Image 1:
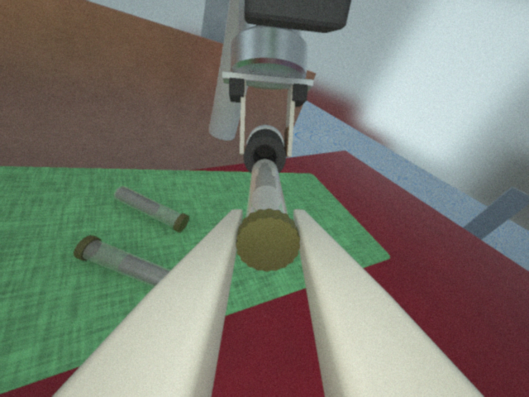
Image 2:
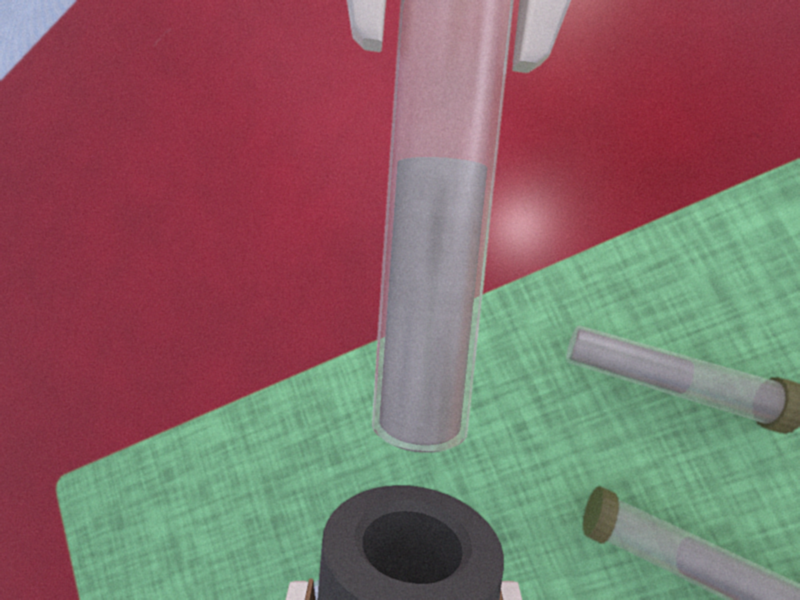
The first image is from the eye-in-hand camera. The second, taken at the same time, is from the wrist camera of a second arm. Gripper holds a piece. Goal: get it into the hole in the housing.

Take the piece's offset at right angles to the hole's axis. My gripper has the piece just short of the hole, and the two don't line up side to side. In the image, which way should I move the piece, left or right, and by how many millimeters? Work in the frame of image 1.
Left, 1 mm
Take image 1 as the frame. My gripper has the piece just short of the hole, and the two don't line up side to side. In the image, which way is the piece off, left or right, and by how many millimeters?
Right, 1 mm
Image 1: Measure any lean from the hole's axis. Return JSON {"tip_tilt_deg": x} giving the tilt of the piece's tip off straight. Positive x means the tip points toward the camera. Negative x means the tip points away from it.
{"tip_tilt_deg": -2}
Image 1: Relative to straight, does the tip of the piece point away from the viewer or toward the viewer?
away
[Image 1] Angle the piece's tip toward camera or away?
toward
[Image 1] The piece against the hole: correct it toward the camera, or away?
toward the camera
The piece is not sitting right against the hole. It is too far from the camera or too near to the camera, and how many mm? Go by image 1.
Too far from the camera, by 5 mm.
